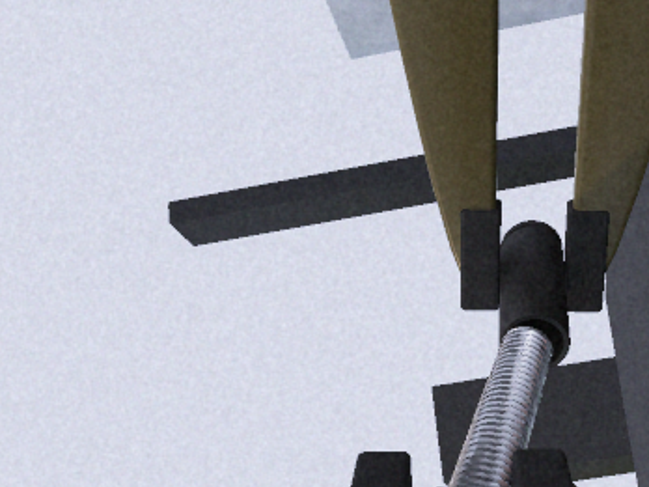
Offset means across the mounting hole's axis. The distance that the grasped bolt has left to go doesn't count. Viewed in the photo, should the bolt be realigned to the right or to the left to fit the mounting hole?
Right
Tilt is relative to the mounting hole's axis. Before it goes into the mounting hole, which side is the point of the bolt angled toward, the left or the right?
It's angled toward the right.
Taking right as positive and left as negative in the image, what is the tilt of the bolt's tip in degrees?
11°
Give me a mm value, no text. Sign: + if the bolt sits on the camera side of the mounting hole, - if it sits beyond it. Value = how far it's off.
1.1
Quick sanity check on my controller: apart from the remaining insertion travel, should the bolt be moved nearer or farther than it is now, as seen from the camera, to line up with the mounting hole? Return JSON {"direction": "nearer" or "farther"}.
{"direction": "farther"}
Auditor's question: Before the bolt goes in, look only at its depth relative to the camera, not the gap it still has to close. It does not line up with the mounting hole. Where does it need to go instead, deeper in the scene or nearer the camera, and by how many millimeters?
Deeper in the scene, 1.1 mm
